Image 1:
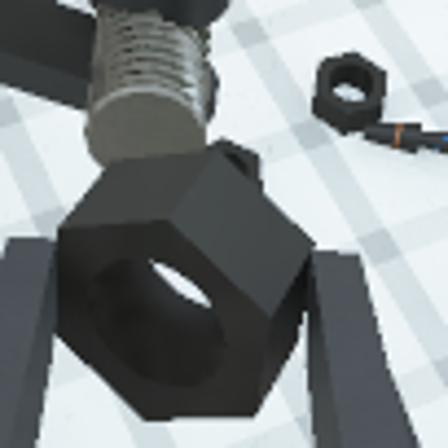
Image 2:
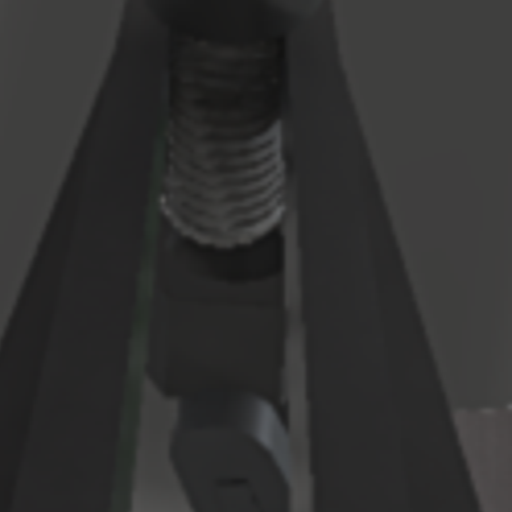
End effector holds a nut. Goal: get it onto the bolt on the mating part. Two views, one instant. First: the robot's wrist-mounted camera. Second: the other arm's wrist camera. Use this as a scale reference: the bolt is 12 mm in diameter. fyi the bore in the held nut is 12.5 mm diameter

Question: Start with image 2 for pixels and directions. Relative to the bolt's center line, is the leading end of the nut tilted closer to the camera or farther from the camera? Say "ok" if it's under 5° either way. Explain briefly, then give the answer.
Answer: Leading end at (230, 247)
10 mm back along its center line: (223, 341)
If it were straight, that would be at (227, 311)
The difference has a component of 35.0 px closer to the camera
At about 8.85 px/mm, that's 35.0 / 8.85 = 4.0 mm
Its tail end leans asin(4.0 / 10) = 24° that way, so its leading end points farther from the camera
Answer: Farther
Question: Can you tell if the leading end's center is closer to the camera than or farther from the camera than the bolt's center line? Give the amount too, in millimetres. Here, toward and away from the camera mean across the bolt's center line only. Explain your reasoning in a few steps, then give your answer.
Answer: Image 2: leading end at (230, 247), bolt at (223, 194)
Image 1: leading end at (205, 248), bolt at (145, 139)
Let g be the gap along the axis, d the offset away from image 2's camera, and s the offset to the right in image 2
s ≈ 0.8 mm
In image 2 it looks 4.9 mm out along the axis: 0.63 g - 0.78 d = 4.9
In image 1 it looks 5.9 mm across the axis (right is positive): 1.0 d + 0.04 s = 5.9
Solving: g = 15.0 mm, d = 5.9 mm
Answer: Farther, 5.9 mm
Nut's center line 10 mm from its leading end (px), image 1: (156, 321)
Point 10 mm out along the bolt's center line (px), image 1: (140, 209)
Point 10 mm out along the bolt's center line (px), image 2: (220, 264)
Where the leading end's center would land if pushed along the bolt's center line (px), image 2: (234, 143)
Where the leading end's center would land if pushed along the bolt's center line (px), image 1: (207, 138)
